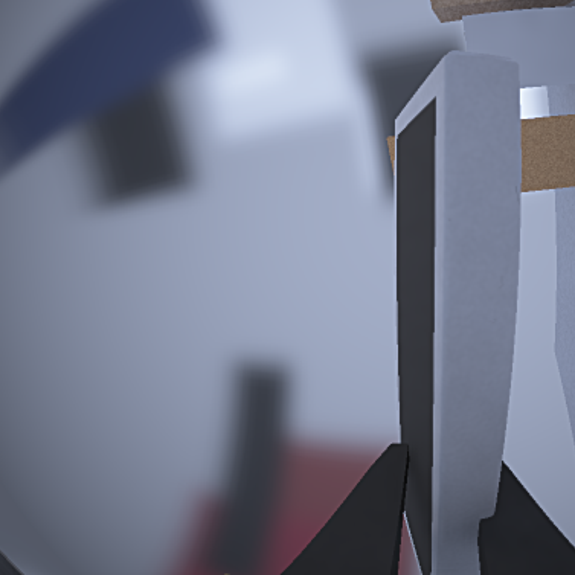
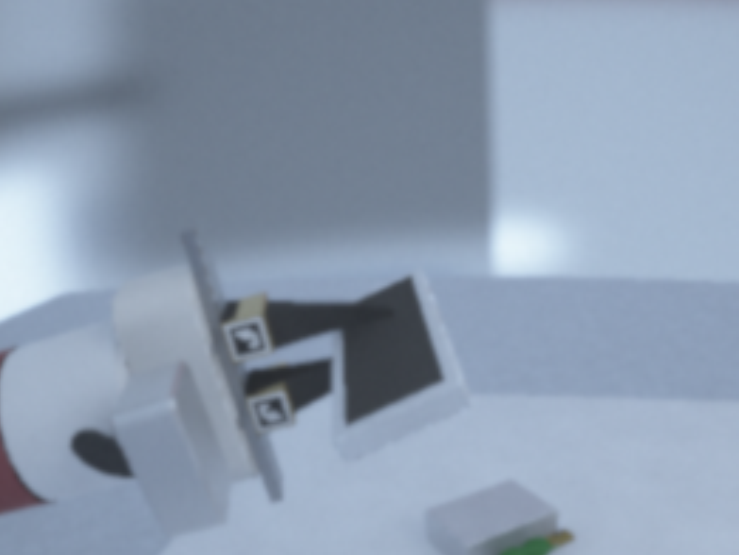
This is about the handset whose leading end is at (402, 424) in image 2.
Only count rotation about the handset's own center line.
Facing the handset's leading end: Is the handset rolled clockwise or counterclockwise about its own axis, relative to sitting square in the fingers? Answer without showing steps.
Counterclockwise
